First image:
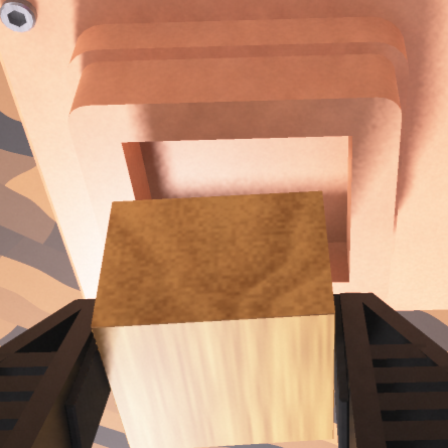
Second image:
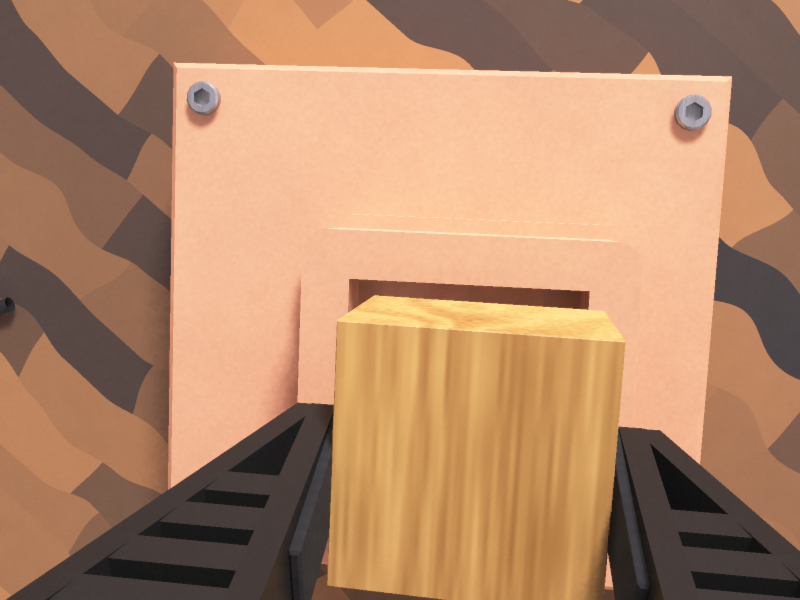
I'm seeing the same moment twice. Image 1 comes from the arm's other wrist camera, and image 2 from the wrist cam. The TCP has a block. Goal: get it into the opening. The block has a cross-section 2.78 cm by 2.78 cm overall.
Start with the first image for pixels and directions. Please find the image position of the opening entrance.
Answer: (245, 218)
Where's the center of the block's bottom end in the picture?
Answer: (226, 265)
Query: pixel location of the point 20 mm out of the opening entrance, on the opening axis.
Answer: (239, 327)
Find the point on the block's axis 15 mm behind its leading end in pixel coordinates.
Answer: (224, 351)
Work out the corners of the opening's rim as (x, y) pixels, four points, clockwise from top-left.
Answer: (121, 142), (352, 135), (349, 282), (156, 287)
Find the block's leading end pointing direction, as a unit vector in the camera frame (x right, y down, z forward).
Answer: [-0.06, -0.68, 0.73]
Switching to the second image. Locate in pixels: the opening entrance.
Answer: (461, 402)
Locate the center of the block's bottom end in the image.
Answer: (480, 414)
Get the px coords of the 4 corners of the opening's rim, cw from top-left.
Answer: (349, 278), (589, 291), (574, 526), (340, 507)
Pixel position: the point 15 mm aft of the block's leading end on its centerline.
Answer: (472, 451)
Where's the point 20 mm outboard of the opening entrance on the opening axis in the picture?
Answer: (455, 444)
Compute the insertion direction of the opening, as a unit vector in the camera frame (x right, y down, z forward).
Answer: [0.11, -0.10, 0.99]
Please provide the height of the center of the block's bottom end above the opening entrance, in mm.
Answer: 8.5
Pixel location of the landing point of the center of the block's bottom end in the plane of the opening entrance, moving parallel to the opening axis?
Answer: (480, 398)
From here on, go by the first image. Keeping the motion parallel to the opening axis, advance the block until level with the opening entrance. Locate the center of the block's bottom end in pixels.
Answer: (229, 222)
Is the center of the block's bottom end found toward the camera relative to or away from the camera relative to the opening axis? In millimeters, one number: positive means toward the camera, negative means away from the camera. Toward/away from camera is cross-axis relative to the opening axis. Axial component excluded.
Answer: -1.0
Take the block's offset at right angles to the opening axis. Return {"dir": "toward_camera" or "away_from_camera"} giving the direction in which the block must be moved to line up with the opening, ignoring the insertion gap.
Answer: {"dir": "toward_camera"}
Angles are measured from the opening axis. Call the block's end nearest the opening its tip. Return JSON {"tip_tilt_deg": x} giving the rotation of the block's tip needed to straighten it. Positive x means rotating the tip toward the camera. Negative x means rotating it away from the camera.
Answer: {"tip_tilt_deg": 2}
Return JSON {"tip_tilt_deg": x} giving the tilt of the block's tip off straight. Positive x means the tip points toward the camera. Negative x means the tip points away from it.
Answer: {"tip_tilt_deg": -2}
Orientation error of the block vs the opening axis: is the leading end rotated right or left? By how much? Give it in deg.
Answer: 2° left
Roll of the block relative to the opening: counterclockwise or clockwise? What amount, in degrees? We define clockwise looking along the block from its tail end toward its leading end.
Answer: 0°
